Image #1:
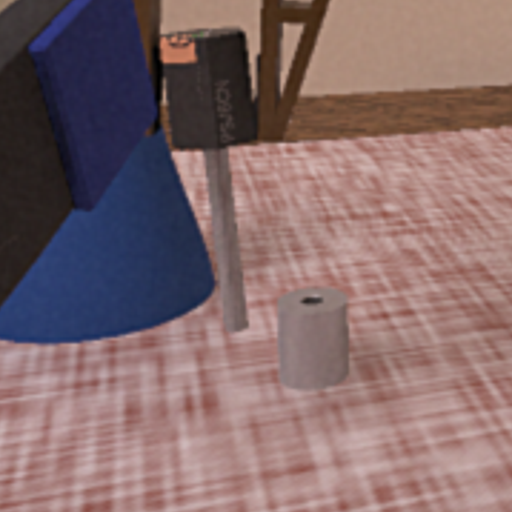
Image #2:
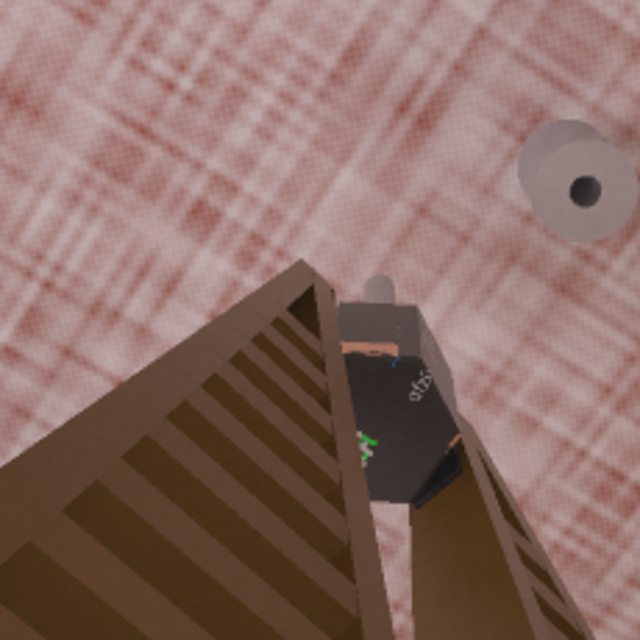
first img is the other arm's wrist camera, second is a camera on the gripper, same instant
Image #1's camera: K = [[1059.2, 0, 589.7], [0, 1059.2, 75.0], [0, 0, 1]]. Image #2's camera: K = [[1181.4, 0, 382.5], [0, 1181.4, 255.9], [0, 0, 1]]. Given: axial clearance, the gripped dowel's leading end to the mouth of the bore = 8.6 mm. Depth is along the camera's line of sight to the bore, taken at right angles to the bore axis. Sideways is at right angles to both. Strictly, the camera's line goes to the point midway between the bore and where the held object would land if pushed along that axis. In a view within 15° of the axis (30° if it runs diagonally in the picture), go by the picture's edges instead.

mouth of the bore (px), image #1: (312, 300)
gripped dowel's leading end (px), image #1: (236, 328)
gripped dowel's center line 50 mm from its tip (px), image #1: (210, 107)
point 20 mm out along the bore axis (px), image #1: (310, 226)
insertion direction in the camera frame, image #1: [-0.03, 0.98, 0.18]
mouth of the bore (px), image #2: (585, 192)
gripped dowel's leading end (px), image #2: (379, 289)
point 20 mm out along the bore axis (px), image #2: (610, 222)
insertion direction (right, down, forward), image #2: [-0.02, -0.28, 0.96]
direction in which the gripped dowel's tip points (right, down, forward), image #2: [0.01, -0.20, 0.98]
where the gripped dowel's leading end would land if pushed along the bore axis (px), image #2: (378, 273)
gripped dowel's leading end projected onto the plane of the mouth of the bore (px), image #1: (238, 364)
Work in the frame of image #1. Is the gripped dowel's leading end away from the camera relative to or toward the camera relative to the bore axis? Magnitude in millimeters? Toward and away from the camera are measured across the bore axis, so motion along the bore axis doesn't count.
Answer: toward, 33 mm
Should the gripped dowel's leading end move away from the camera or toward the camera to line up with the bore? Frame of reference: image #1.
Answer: away
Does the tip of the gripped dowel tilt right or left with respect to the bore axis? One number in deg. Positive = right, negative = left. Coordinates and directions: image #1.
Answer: +4
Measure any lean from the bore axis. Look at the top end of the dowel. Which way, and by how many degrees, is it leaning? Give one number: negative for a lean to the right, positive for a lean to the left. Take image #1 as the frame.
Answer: +4°
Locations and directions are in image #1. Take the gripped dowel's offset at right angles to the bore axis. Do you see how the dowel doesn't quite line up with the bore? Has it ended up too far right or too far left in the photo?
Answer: It's ended up too far left.
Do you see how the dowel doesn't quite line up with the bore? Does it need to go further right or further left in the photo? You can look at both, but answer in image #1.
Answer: It needs to go further right.
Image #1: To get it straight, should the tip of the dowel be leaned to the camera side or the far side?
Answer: Lean it 2° to the far side.
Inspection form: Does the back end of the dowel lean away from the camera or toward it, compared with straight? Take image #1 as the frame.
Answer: The back end leans 2° away from the camera.
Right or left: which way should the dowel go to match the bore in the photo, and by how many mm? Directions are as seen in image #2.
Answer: Right, 37 mm
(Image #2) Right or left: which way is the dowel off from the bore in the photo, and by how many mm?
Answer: Left, 37 mm
